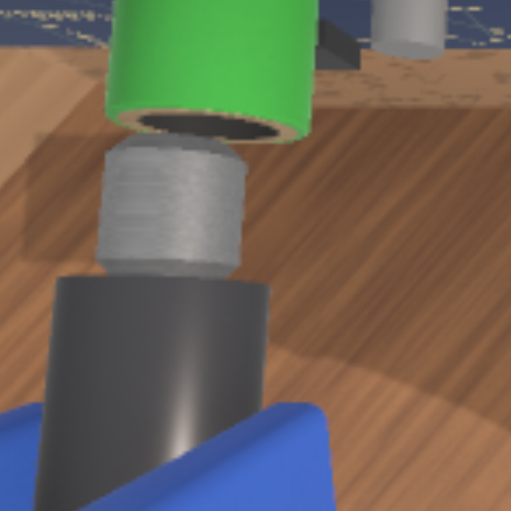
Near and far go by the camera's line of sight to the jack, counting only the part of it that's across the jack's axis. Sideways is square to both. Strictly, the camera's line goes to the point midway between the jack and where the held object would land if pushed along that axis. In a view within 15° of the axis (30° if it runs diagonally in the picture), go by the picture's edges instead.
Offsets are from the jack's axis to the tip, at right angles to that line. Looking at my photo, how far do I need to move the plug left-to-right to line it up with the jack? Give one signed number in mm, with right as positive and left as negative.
+2.5 mm
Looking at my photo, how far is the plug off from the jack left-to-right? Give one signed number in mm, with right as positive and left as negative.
-2.5 mm
